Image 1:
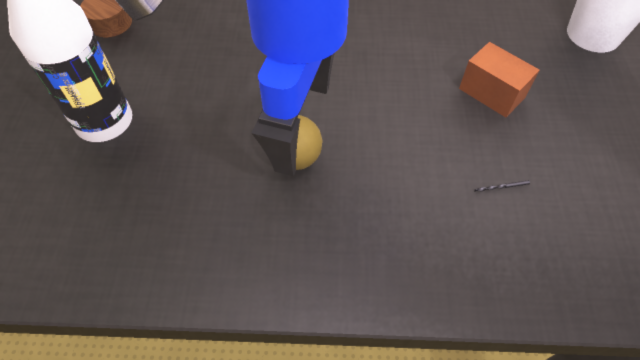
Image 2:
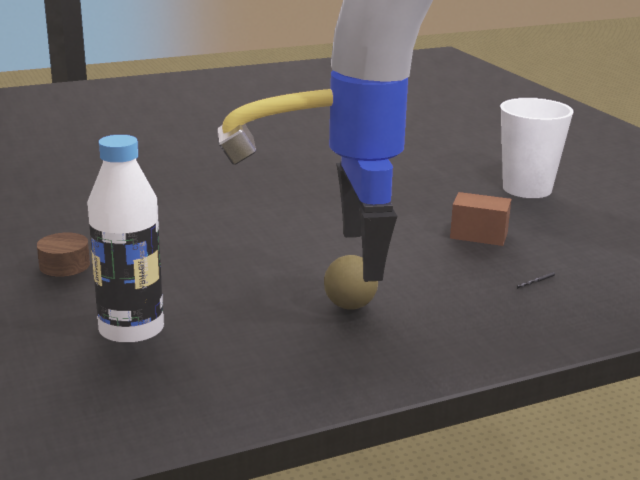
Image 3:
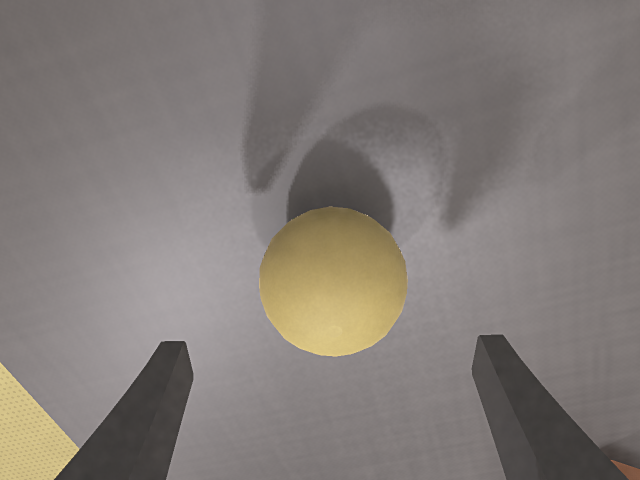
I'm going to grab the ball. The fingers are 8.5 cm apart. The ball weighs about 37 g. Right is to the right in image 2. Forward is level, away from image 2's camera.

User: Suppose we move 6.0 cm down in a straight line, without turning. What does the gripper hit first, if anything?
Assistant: The table
